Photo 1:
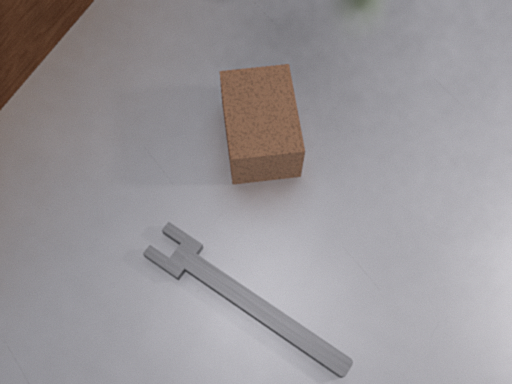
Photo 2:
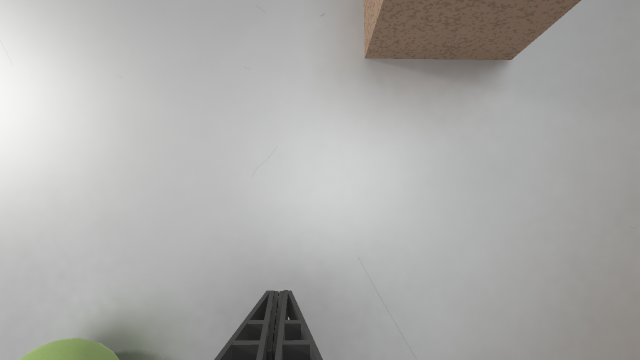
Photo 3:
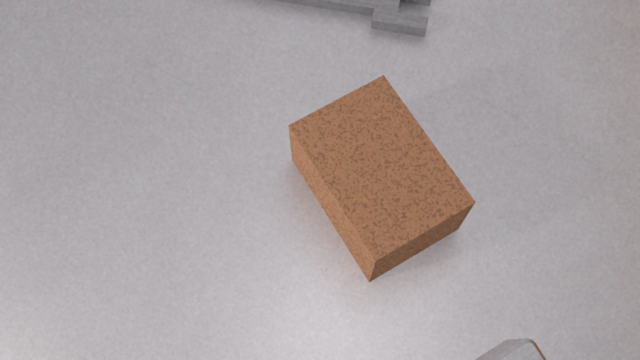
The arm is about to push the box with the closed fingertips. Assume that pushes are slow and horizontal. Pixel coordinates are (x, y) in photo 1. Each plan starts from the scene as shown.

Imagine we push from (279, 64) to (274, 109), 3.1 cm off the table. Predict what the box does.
It slides, and turns clockwise by about 10° (seen from above).

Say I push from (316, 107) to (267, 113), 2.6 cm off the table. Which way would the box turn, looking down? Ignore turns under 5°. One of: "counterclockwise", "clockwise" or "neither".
counterclockwise

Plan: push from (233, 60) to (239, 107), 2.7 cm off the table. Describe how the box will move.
It slides, and turns counterclockwise by about 10° (seen from above).

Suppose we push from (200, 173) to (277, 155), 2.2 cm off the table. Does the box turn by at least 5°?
Yes.

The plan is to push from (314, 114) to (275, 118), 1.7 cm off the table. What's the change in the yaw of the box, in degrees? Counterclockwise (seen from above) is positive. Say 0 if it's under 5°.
26
